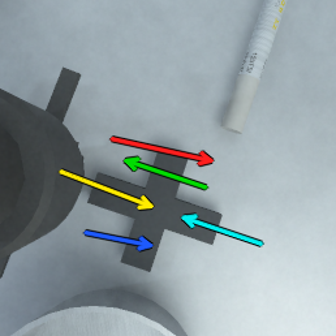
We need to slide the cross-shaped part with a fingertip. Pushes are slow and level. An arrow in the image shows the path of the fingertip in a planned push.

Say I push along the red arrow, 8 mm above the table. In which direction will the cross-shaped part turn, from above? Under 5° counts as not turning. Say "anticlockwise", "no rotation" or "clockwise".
clockwise
